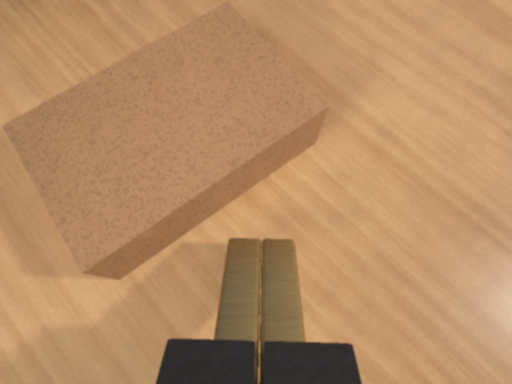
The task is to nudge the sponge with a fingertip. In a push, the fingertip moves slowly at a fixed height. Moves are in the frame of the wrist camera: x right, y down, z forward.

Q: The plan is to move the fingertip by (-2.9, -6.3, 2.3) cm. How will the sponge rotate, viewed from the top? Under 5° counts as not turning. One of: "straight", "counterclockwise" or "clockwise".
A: counterclockwise

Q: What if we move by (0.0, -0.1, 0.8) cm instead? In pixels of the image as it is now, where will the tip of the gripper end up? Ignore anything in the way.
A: (260, 242)

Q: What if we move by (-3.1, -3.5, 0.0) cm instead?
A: (177, 152)
